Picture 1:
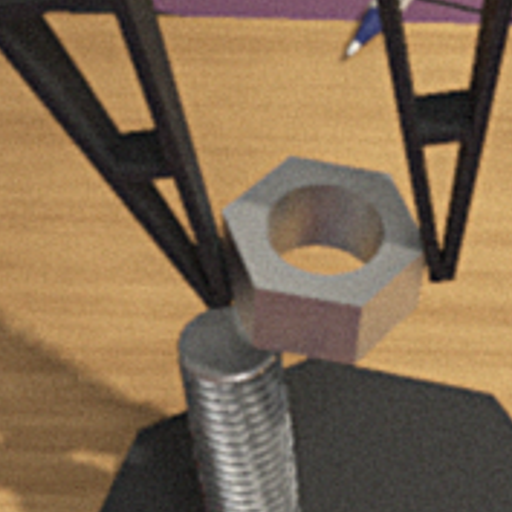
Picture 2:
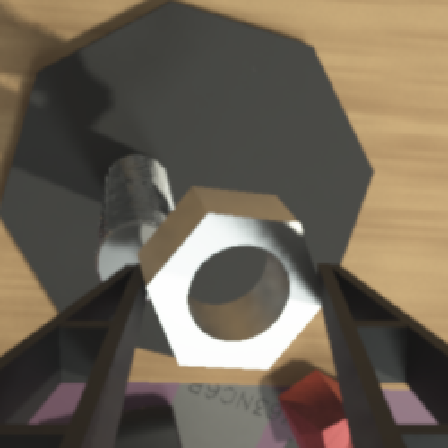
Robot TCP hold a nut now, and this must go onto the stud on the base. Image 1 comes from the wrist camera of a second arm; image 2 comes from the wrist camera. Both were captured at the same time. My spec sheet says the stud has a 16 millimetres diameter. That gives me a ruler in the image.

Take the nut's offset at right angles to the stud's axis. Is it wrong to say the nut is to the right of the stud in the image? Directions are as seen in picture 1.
No

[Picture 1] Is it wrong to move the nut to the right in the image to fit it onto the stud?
Yes

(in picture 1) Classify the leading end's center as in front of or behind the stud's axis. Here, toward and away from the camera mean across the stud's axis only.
Behind

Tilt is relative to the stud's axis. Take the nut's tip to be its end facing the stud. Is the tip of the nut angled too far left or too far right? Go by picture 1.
Too far left
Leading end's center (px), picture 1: (319, 289)
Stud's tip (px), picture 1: (227, 340)
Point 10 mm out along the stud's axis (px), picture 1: (221, 295)
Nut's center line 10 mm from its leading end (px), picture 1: (323, 245)
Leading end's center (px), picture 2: (220, 260)
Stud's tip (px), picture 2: (138, 262)
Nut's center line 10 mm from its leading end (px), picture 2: (233, 284)
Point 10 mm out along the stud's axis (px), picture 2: (138, 283)
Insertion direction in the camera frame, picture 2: [-0.12, -0.21, 0.97]
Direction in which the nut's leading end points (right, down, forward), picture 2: [-0.23, -0.27, 0.94]
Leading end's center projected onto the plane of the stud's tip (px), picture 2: (216, 245)
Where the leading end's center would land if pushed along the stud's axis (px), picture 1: (322, 323)

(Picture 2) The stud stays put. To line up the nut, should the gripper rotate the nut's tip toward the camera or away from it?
Rotate the tip 5° away from the camera.

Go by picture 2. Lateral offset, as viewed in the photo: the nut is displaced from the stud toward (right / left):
Right

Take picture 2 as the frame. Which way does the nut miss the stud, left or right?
right
